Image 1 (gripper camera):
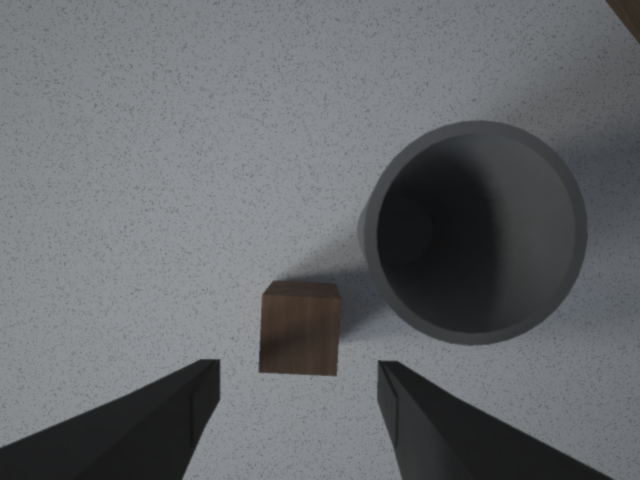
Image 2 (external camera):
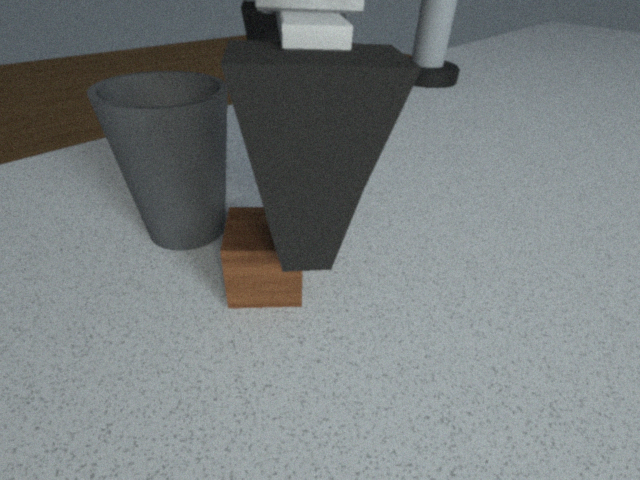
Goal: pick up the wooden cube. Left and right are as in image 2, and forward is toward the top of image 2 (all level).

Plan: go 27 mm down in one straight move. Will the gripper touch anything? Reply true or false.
false
